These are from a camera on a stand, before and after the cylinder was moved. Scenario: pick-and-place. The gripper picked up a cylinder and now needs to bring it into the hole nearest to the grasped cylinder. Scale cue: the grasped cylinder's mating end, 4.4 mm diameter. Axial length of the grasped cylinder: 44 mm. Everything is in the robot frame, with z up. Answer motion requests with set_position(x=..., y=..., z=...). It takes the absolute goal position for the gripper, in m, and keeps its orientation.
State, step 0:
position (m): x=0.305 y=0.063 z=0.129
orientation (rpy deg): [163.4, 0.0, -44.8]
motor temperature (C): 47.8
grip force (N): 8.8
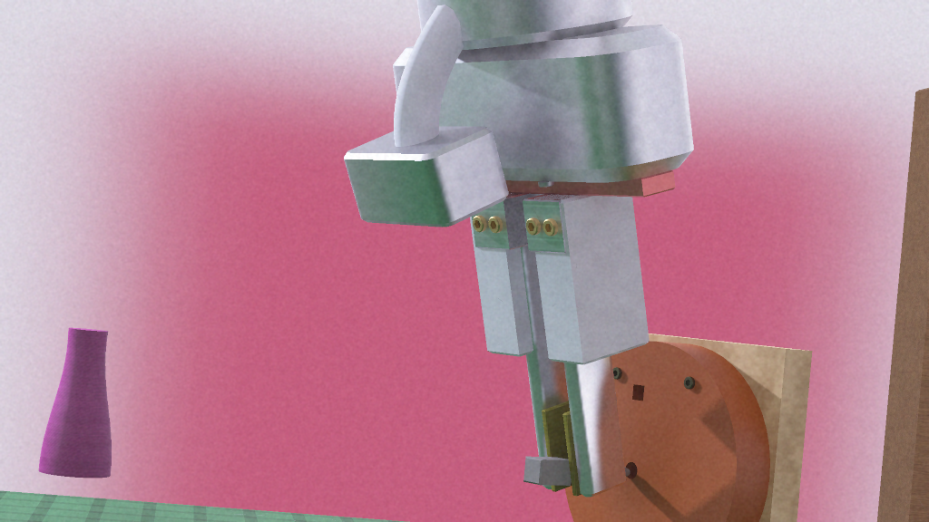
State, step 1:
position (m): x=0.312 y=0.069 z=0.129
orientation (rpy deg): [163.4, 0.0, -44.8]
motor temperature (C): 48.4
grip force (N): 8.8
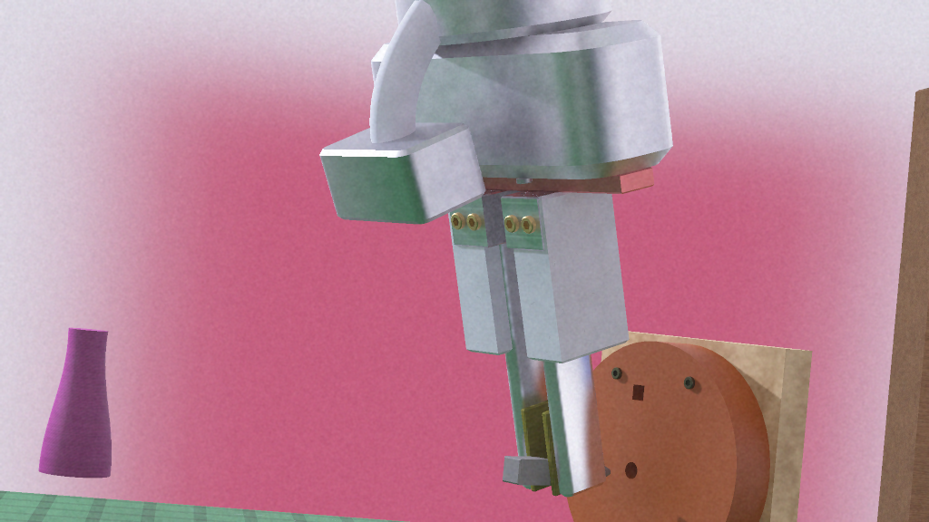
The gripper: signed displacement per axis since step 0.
x=0.007 y=0.006 z=0.000
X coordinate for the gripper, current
0.312 m
